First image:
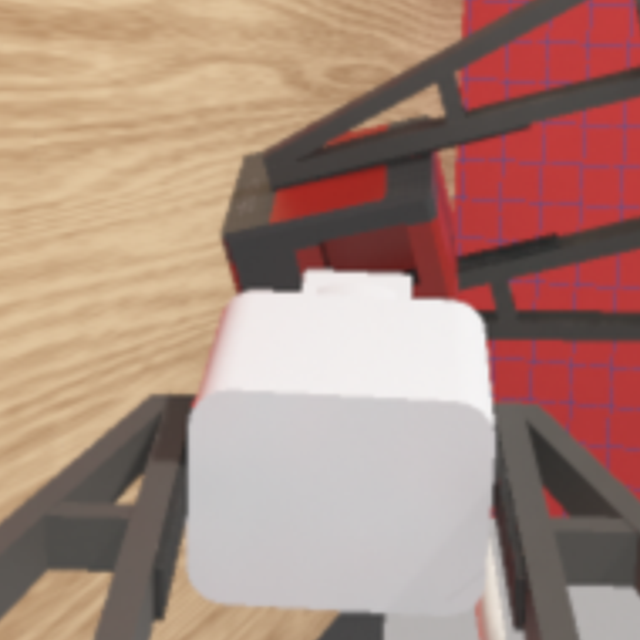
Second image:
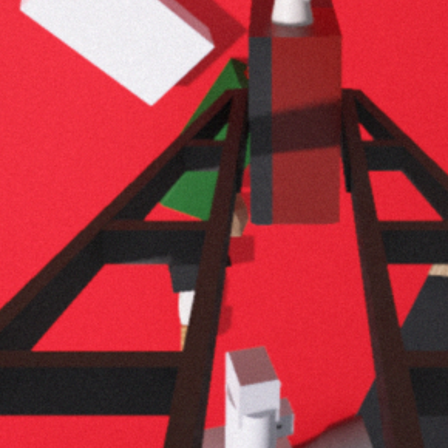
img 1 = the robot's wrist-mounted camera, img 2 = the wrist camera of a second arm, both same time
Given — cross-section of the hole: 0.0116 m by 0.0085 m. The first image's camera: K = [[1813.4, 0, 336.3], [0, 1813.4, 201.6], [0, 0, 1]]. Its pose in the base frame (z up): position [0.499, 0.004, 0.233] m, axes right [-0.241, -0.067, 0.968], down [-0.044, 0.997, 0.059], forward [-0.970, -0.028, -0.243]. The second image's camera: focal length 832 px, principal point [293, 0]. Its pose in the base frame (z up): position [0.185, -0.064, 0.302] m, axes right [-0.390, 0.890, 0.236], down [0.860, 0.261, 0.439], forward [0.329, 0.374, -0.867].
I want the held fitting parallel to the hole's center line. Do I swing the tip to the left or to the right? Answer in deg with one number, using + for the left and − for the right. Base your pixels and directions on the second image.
2
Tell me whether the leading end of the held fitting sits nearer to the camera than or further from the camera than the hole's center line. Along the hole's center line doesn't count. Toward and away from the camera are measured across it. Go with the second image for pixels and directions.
nearer
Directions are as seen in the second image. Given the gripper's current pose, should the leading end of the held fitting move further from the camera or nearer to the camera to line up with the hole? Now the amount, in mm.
further, 1.3 mm
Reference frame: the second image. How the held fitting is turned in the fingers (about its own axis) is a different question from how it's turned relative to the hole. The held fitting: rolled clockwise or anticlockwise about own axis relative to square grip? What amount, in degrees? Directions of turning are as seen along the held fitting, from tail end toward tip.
clockwise, 1°
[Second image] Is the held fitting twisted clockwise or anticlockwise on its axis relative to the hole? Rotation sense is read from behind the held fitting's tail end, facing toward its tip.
clockwise
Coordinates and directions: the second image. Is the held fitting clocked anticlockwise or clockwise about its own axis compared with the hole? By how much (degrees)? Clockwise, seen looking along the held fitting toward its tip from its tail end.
clockwise, 16°
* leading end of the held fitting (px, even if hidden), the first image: [356, 307]
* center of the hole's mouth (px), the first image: [369, 263]
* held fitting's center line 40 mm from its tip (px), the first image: [342, 462]
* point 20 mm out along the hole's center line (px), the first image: [365, 322]
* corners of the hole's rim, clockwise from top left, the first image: [317, 242], [406, 223], [420, 284], [333, 302]
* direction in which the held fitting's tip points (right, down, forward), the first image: [0.04, -0.28, 0.96]
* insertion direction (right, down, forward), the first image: [0.04, -0.32, 0.95]
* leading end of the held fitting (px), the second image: [252, 365]
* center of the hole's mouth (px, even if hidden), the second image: [292, 201]
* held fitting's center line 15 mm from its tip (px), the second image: [251, 428]
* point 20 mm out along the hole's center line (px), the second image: [292, 292]
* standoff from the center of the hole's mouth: 35.5 mm
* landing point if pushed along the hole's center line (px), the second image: [250, 205]
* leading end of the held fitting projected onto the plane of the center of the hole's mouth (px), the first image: [365, 203]
